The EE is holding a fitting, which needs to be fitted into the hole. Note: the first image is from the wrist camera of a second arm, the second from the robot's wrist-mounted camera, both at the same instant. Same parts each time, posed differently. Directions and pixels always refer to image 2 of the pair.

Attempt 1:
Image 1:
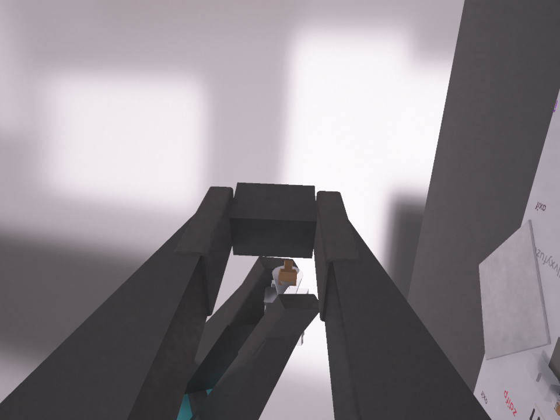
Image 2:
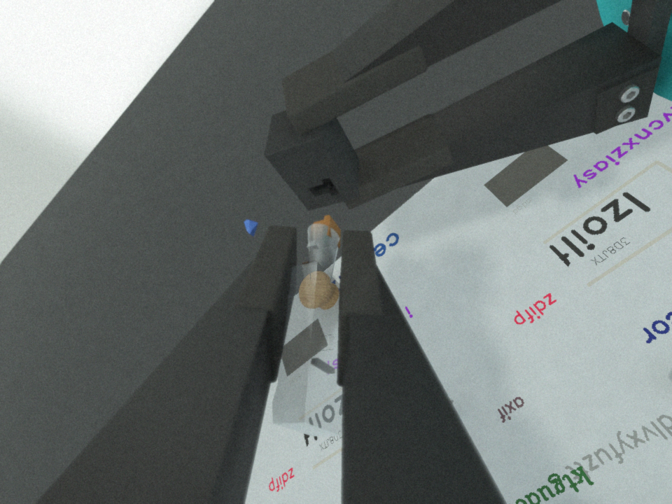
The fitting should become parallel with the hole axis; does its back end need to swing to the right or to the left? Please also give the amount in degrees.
0.0°

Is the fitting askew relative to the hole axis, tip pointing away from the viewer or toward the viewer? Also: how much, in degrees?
0.0°
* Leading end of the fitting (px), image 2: [324, 222]
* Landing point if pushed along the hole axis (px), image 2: [327, 188]

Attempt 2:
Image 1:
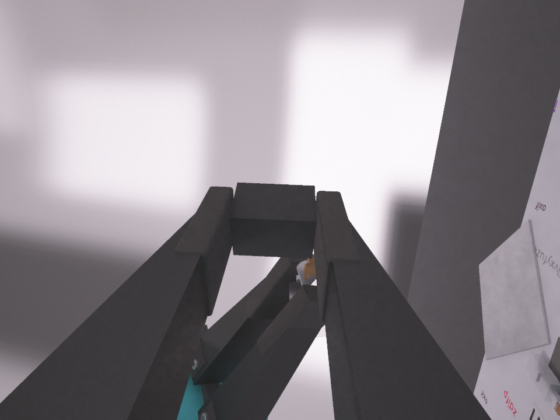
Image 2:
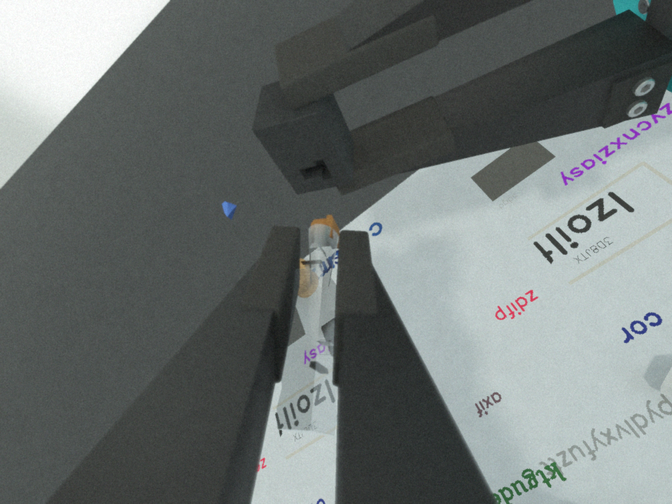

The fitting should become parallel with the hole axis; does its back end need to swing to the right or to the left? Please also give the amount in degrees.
Right, 0.1°

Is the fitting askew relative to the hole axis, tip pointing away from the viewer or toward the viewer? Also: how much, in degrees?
Toward, 3.5°
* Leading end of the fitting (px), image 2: [324, 220]
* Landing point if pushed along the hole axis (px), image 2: [327, 192]

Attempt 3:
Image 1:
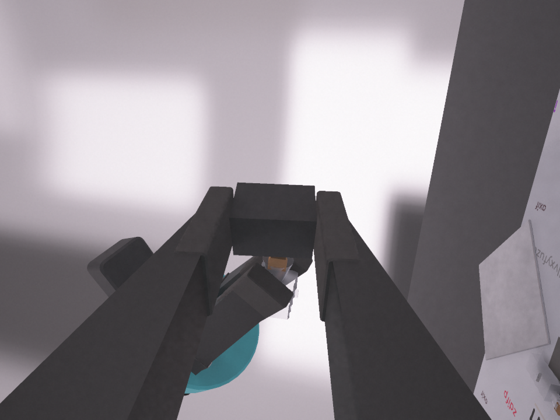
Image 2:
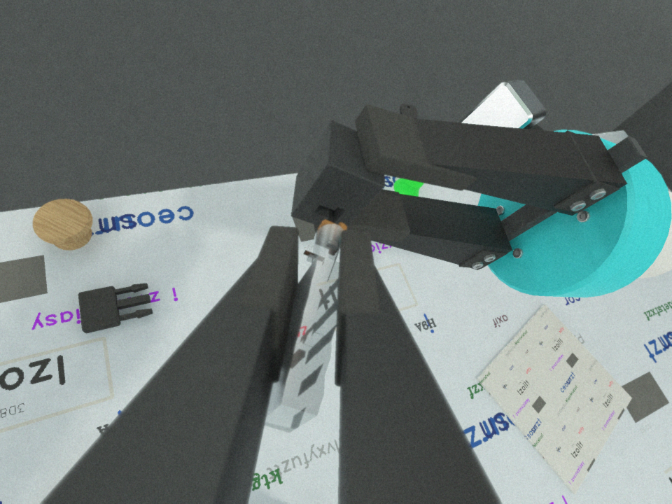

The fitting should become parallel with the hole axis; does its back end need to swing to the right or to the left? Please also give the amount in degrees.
Right, 7.2°

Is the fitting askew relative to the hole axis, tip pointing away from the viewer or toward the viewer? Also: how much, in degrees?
Away, 7.0°
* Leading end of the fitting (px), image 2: [332, 225]
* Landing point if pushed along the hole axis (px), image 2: [333, 206]
